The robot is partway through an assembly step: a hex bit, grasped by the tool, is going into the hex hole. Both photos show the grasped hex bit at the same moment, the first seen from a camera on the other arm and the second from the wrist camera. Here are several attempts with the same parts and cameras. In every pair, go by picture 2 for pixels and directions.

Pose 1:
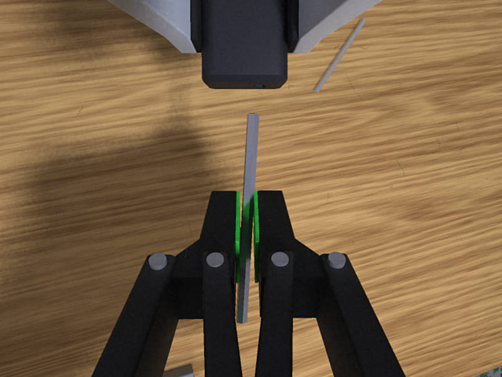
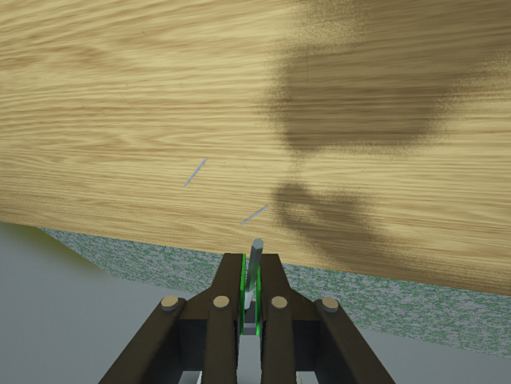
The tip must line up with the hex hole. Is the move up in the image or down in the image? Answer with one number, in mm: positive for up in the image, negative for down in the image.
-1.3
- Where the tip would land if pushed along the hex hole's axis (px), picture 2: [246, 308]
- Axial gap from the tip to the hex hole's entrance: 8.7 mm

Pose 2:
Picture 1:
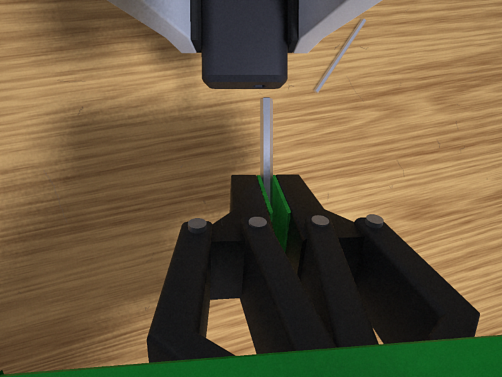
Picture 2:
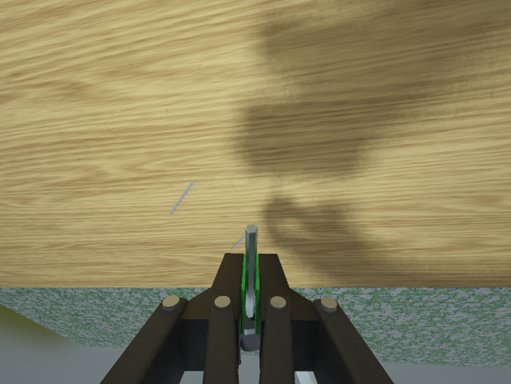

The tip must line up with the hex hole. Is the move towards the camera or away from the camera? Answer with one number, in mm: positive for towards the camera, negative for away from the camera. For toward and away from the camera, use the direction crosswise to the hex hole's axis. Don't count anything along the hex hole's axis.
-0.3
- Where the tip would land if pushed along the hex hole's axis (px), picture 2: [250, 316]
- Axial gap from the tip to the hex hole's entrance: 3.9 mm

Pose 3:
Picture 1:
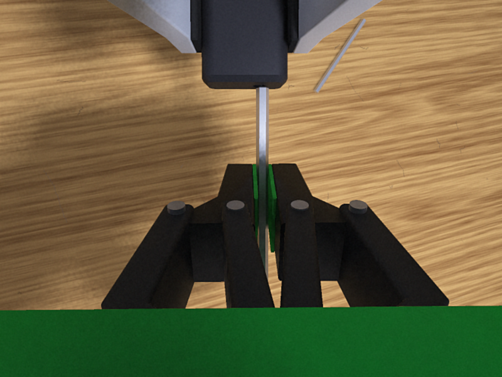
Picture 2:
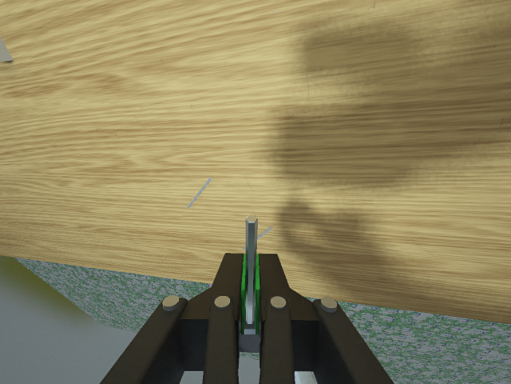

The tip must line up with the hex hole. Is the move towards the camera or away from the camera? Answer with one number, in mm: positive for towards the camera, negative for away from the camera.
-2.3
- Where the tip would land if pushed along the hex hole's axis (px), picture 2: [250, 320]
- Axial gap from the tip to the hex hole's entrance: 0.9 mm
